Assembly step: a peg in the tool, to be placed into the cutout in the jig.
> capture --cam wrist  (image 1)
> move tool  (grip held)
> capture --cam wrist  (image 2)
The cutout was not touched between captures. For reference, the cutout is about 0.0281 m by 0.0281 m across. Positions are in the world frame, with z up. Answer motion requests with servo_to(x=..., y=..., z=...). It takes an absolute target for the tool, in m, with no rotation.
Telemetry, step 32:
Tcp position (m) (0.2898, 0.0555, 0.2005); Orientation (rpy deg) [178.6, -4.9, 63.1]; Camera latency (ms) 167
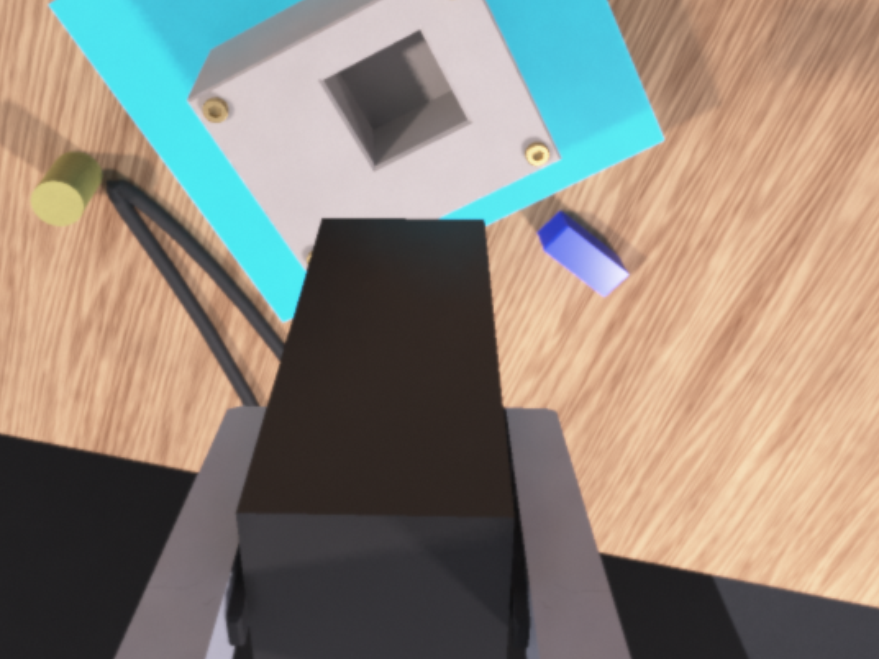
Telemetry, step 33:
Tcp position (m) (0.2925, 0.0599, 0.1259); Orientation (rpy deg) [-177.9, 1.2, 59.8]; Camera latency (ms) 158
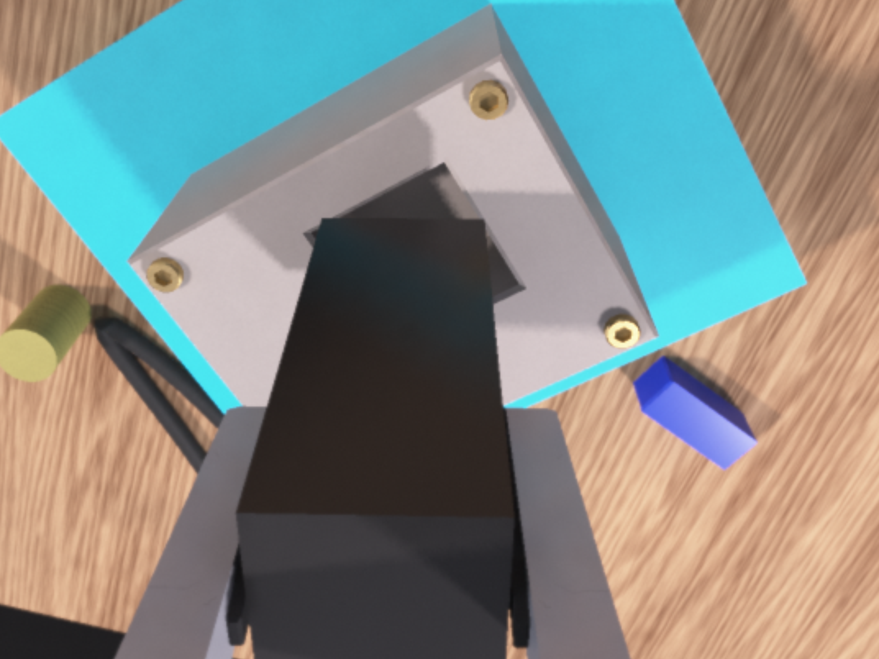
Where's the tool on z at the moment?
0.1259 m

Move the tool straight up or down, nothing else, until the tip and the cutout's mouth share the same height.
servo_to(x=0.2925, y=0.0599, z=0.1148)

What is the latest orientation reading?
[-177.9, 1.2, 59.8]

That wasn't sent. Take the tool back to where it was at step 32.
servo_to(x=0.2898, y=0.0555, z=0.2005)
